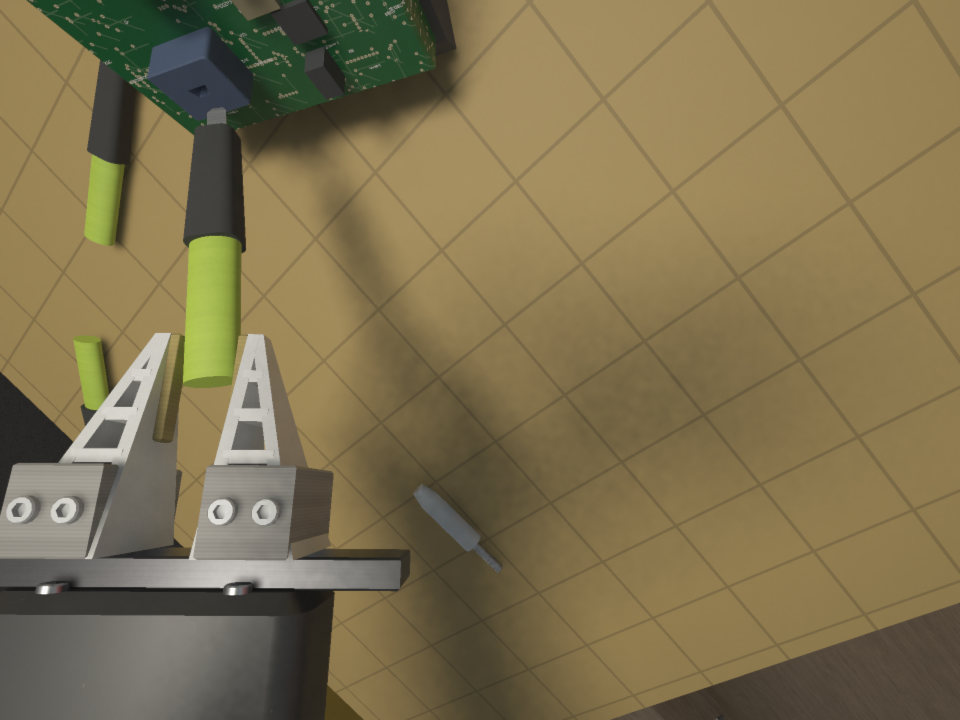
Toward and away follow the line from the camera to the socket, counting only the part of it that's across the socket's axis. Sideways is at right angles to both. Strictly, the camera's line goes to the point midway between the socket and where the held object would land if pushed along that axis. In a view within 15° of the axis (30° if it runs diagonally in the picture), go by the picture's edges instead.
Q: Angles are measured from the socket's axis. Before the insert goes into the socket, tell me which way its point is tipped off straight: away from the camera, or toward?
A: Away
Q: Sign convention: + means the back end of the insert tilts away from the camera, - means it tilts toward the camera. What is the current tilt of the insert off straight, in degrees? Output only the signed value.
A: -4
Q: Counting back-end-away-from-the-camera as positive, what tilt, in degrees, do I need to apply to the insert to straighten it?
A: 4 degrees
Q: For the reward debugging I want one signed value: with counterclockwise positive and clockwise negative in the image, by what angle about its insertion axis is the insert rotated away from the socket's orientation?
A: -16°
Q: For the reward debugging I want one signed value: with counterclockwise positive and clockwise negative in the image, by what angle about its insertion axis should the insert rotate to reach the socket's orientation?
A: 16°
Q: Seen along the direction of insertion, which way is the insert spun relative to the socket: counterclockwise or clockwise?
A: It's spun clockwise.
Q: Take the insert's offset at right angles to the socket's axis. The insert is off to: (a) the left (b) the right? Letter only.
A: b
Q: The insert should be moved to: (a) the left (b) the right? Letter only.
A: a
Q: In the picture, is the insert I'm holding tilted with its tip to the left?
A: Yes
